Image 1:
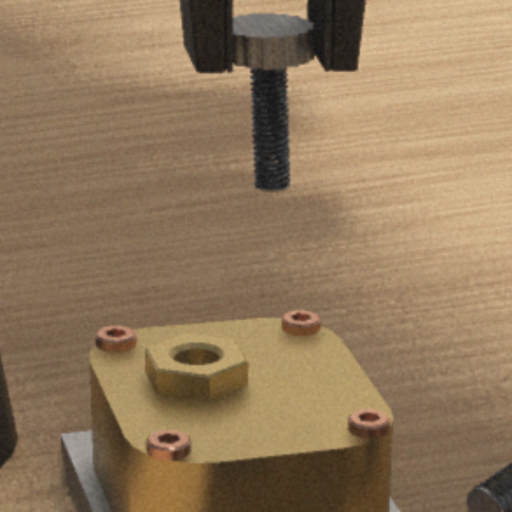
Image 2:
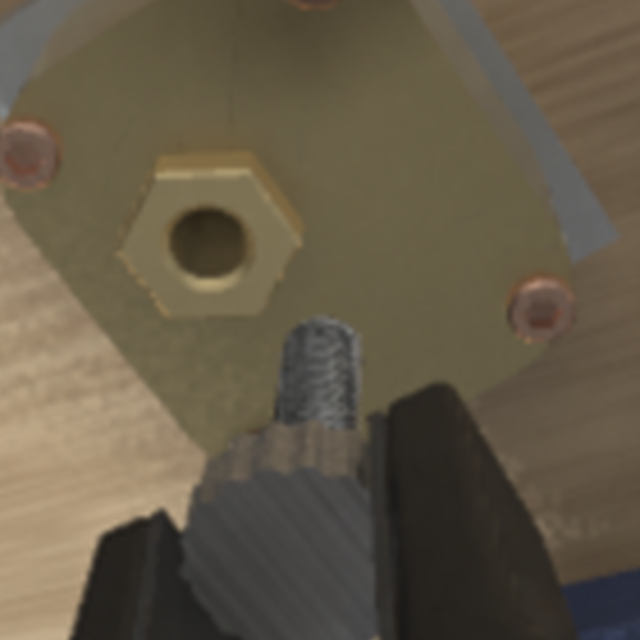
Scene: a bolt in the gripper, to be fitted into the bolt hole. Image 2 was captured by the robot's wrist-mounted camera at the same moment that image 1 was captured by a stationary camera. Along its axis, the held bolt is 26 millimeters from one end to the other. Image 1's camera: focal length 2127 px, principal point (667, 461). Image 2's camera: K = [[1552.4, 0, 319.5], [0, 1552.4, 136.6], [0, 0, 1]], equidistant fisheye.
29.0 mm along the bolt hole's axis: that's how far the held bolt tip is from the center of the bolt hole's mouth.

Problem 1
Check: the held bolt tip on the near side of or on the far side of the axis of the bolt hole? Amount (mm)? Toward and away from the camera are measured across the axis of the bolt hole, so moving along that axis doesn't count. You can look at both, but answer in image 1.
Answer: far side, 1.8 mm

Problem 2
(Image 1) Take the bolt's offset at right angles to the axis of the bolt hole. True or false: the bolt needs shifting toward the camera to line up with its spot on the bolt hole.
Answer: True

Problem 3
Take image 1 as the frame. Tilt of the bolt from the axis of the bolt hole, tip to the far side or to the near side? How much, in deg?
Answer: near side, 1°
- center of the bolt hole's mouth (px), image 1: (196, 353)
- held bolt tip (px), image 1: (272, 186)
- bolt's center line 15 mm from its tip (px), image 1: (269, 95)
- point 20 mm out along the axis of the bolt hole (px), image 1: (196, 240)
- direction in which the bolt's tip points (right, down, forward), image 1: [-0.05, 0.89, 0.45]
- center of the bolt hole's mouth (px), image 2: (207, 247)
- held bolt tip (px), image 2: (323, 350)
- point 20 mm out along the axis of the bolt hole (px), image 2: (190, 355)
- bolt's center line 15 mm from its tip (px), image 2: (311, 462)
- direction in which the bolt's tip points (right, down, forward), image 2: [0.05, -0.36, 0.93]
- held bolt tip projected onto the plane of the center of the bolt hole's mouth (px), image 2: (324, 192)
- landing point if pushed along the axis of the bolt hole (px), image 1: (270, 350)
